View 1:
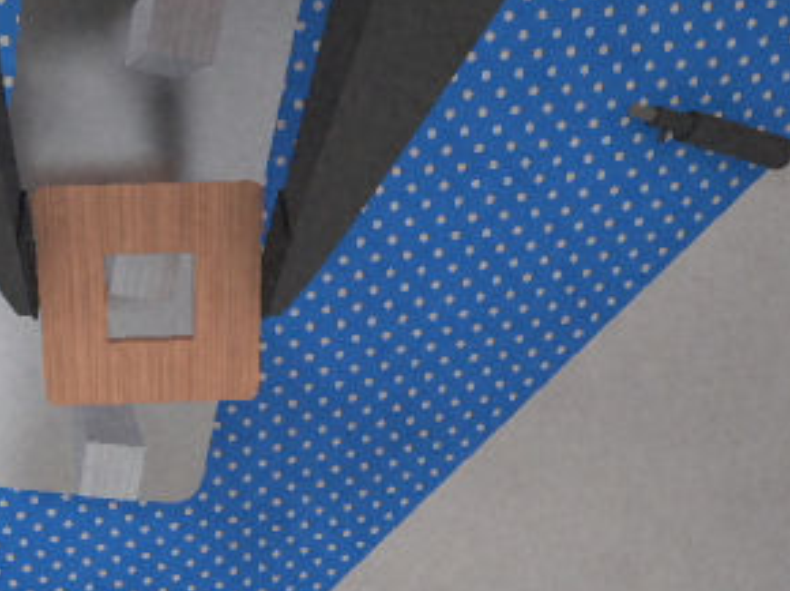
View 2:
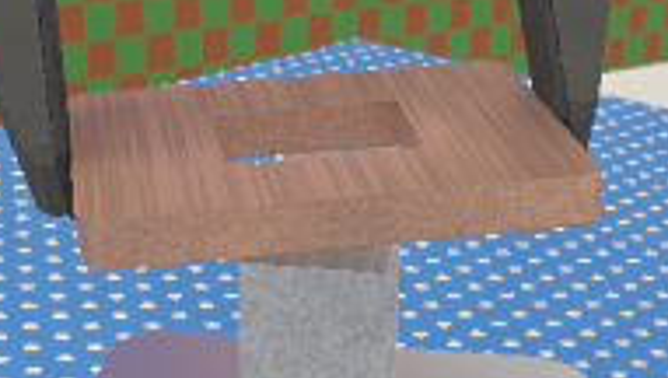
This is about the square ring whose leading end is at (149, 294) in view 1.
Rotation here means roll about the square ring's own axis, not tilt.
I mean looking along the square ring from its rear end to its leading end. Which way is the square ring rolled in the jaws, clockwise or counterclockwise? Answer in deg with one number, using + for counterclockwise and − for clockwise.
2
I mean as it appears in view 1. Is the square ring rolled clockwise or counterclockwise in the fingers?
counterclockwise
